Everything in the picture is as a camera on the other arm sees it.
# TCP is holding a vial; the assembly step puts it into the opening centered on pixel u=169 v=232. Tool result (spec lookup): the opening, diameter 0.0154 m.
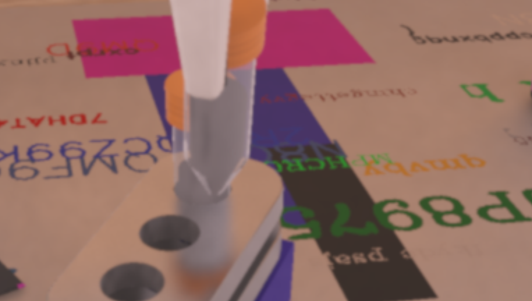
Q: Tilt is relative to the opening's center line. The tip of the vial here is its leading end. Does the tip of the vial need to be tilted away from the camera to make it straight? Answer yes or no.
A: no

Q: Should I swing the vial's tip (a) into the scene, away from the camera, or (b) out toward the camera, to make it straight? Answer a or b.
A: b

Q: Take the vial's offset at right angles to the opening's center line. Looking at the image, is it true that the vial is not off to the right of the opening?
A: No

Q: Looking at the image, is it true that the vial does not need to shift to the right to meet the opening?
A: Yes

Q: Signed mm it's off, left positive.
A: -11.4 mm

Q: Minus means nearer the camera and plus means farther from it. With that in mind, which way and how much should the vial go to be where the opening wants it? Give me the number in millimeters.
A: +3.9 mm

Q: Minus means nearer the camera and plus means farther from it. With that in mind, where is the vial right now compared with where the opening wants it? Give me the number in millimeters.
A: -3.9 mm
